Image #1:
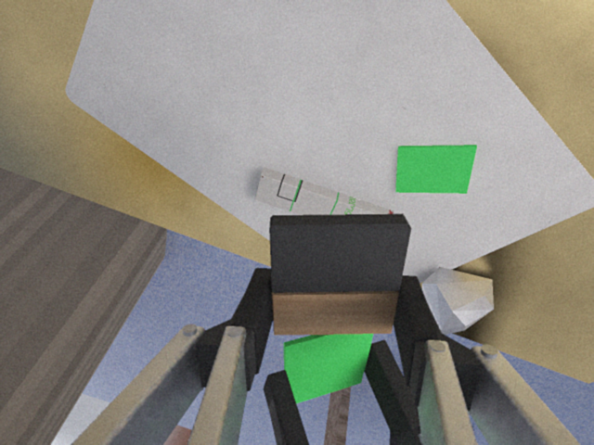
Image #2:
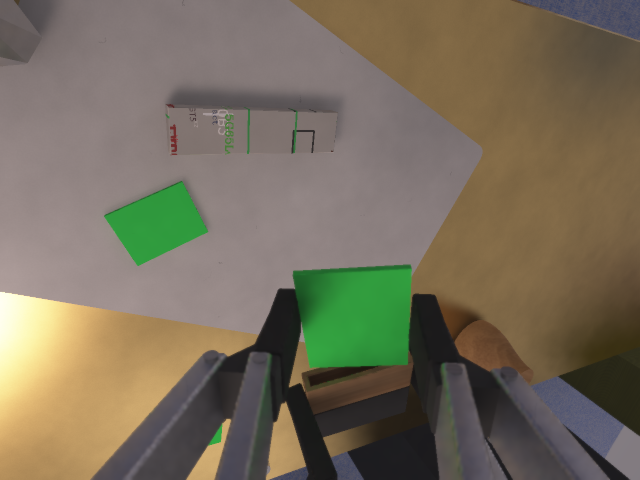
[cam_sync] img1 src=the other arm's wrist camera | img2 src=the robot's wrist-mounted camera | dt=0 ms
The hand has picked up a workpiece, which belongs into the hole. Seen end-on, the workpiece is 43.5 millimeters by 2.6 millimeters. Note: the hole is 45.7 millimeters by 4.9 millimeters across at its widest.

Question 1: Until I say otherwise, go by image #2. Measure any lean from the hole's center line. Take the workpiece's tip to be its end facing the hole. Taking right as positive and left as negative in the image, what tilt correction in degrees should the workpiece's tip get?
-2.0°

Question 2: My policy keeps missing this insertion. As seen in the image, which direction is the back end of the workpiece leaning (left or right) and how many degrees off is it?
Left, 2.0 degrees

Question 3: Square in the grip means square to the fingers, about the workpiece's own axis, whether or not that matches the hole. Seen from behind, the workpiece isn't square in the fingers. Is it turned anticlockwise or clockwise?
anticlockwise

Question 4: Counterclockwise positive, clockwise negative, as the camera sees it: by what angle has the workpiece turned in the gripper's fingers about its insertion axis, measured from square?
2.8°

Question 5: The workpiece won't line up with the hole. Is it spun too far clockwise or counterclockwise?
It's spun 16.6° too far clockwise.

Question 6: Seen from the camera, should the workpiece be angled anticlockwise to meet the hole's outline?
Yes

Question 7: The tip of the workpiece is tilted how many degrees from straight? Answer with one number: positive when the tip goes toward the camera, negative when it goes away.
+7.6°
